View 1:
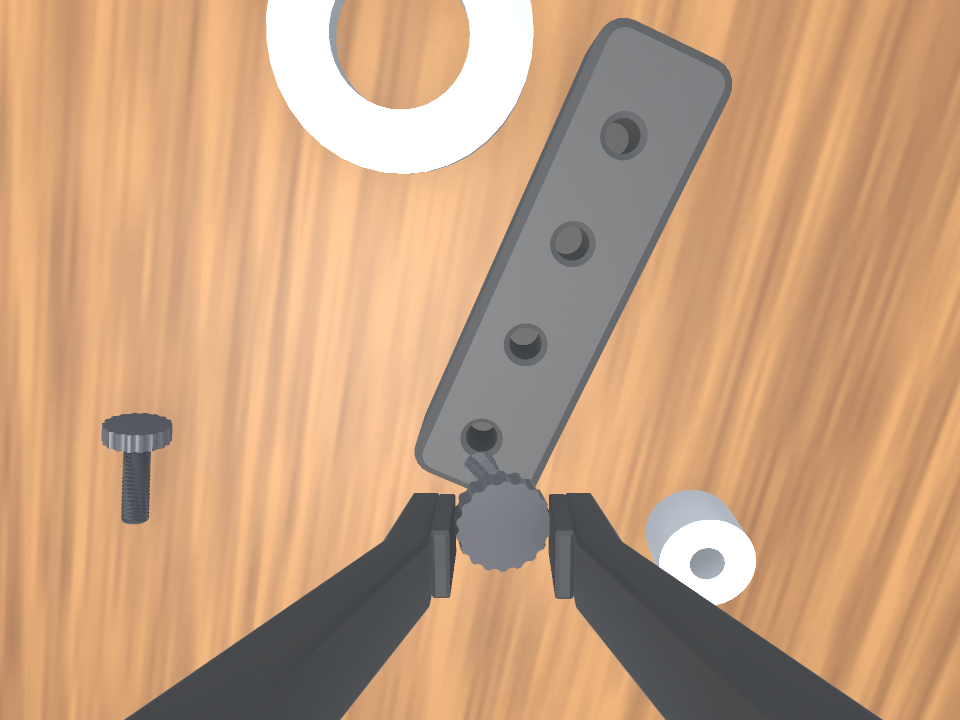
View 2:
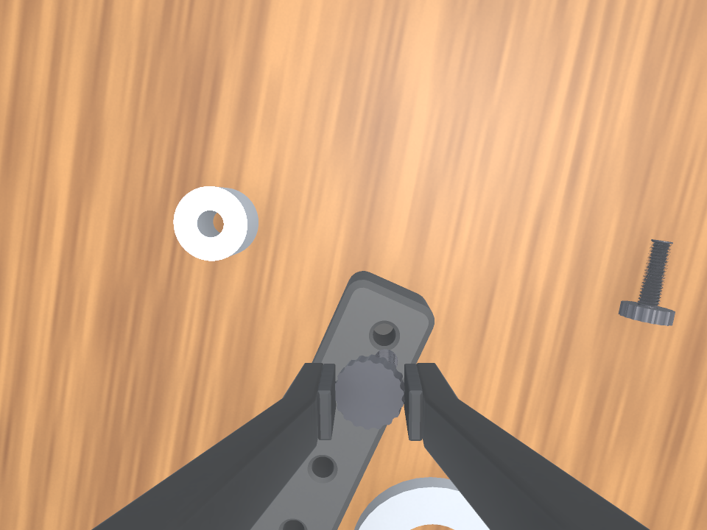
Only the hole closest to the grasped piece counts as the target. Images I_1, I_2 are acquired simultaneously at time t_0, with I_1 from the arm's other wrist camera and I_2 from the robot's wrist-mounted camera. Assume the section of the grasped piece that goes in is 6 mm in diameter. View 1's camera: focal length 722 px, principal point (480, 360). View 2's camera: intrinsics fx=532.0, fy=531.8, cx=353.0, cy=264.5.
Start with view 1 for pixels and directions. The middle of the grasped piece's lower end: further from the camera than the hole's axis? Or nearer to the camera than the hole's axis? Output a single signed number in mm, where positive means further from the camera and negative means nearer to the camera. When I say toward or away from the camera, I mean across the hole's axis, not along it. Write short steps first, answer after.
View 1: tip at (479, 466), hole at (481, 438)
View 2: tip at (386, 360), hole at (384, 335)
Let g be the gap along the axis, d the offset away from view 1's camera, and s the offset to the right in view 1
s ≈ 0.0 mm
In view 1 it looks 4.9 mm out along the axis: 0.35 g + 0.94 d = 4.9
In view 2 it looks 5.9 mm out along the axis: 0.25 g - 0.95 d - 0.18 s = 5.9
Solving: g = 18.0 mm, d = -1.5 mm
Answer: -1.5
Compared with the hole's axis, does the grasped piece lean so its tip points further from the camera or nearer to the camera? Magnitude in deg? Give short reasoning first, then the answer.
Tip at (479, 466)
20 mm back along its center line: (500, 516)
If it were straight, that would be at (475, 517)
The difference has a component of 2.2 px nearer to the camera
At about 6.07 px/mm, that's 2.2 / 6.07 = 0.4 mm
Its tail end leans asin(0.4 / 20) = 1° that way, so its tip points further from the camera
Answer: Further, 1 deg
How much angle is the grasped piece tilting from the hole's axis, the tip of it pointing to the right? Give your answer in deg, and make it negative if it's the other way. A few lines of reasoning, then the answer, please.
Tip at (479, 466)
20 mm back along its center line: (500, 516)
If it were straight, that would be at (475, 517)
The difference has a component of 24.0 px to the right
At about 6.62 px/mm, that's 24.0 / 6.62 = 3.6 mm
Its tail end leans asin(3.6 / 20) = 10° that way, so its tip points to the left
Answer: -10
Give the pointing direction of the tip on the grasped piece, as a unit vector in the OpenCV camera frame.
[-0.15, -0.24, 0.96]
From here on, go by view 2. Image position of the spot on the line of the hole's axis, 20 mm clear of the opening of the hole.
(386, 356)
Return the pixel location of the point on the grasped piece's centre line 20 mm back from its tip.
(371, 388)
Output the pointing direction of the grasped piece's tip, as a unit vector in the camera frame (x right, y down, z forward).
[0.21, -0.12, 0.97]
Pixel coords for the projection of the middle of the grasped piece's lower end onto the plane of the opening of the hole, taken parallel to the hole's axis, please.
(383, 341)
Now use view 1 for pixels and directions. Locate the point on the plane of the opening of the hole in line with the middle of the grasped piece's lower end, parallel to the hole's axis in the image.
(482, 431)
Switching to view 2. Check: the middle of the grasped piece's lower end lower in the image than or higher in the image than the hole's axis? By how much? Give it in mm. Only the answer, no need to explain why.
Lower, 1.5 mm
